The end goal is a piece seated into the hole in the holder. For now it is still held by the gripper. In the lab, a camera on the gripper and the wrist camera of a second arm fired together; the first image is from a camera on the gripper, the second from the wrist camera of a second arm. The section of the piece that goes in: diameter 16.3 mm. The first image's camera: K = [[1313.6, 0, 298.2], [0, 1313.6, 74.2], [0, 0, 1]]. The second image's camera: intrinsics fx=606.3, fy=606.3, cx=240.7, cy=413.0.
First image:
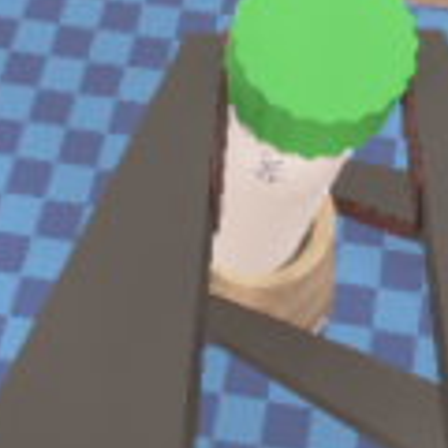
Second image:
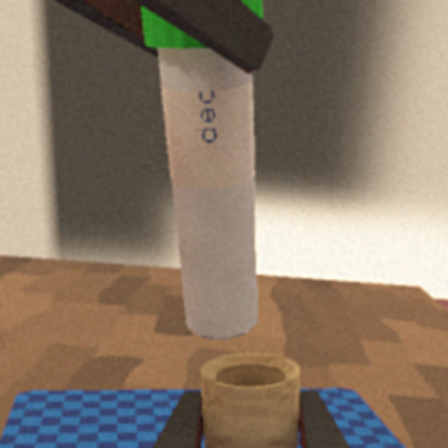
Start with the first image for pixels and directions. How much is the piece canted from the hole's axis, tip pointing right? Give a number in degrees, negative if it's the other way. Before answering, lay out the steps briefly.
Tip at (248,225)
50 mm back along its center line: (301,95)
If it were straight, that would be at (227,58)
The difference has a component of 69.6 px right
At about 8.35 px/mm, that's 69.6 / 8.35 = 8.3 mm
Its back end leans asin(8.3 / 50) = 10° that way, so its tip points left
So: -10
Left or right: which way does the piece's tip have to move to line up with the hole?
Right
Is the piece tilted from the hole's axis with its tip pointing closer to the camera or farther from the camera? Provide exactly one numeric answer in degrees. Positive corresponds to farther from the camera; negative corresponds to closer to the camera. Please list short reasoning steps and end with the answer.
Tip at (248,225)
50 mm back along its center line: (301,95)
If it were straight, that would be at (227,58)
The difference has a component of 41.2 px closer to the camera
At about 7.24 px/mm, that's 41.2 / 7.24 = 5.7 mm
Its back end leans asin(5.7 / 50) = 7° that way, so its tip points farther from the camera
So: 7
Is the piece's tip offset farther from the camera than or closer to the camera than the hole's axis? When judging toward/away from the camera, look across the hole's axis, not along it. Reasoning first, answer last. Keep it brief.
The first image: tip at (248,225), hole at (262,218)
The second image: tip at (222,323), hole at (250,369)
Let g be the gap along the axis, d the offset away from the first image's camera, and s the offset to the right in the first image
s ≈ -2.3 mm
In the first image it looks -0.8 mm out along the axis: 0.4 g + 0.91 d + 0.01 s = -0.8
In the second image it looks 10.5 mm out along the axis: 0.93 g + 0.17 d - 0.32 s = 10.5
Solving: g = 11.6 mm, d = -5.9 mm
So: Closer
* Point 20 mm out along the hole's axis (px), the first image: (256,164)
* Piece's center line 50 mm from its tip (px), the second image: (206,76)
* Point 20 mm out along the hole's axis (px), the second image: (249,285)
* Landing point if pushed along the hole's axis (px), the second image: (223,370)
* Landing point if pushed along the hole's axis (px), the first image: (252,253)
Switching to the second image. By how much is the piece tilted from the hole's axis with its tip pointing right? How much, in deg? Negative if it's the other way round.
2
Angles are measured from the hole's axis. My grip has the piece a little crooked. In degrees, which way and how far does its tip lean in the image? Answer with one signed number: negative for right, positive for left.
-2°
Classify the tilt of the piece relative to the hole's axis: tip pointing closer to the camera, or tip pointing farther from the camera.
Farther
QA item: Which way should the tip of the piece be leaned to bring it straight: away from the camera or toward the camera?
The tip should be leaned 12° toward the camera.
